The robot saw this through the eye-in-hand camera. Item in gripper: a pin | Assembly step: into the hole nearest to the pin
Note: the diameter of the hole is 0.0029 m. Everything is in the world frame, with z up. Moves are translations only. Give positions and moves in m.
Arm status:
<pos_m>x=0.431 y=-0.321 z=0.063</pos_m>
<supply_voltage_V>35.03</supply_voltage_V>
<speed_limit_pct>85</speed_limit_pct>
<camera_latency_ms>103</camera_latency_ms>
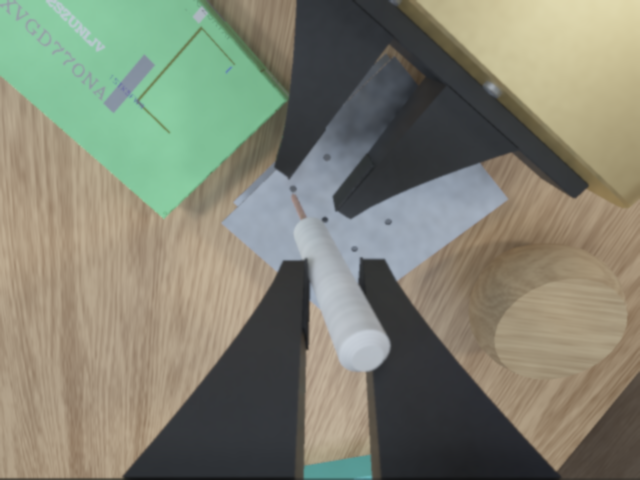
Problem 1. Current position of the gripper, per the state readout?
x=0.431 y=-0.321 z=0.063
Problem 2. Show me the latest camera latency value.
103 ms
